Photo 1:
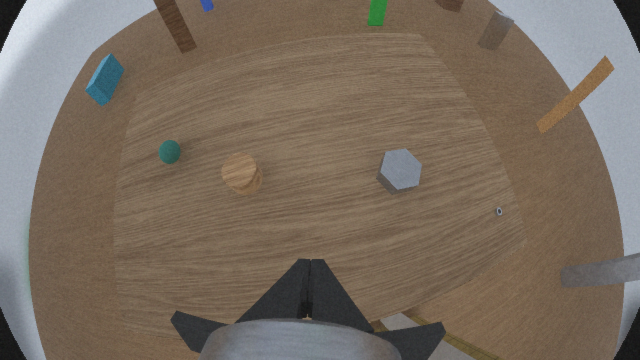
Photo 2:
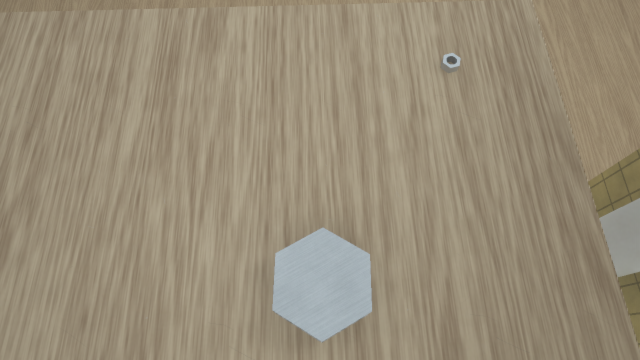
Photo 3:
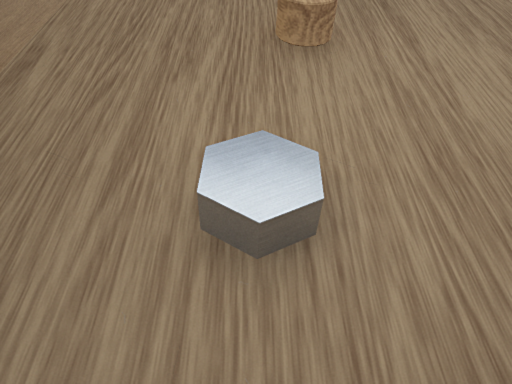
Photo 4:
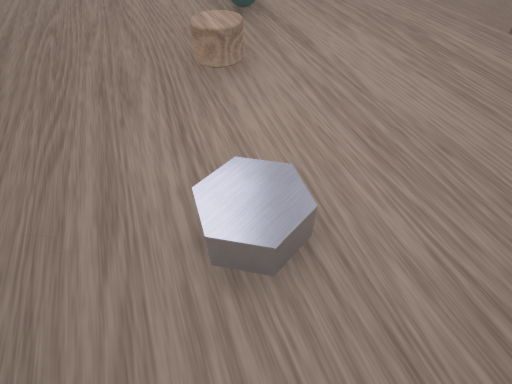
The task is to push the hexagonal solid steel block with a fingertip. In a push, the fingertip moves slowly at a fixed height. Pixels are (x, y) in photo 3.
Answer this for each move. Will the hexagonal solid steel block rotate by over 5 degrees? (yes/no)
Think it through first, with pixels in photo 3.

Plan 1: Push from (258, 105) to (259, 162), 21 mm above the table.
Center of mass: (260, 190)
Looking along the push, its line passes 1 mm right of the center of mass.
That leaves almost no lever to turn it.
Answer: no
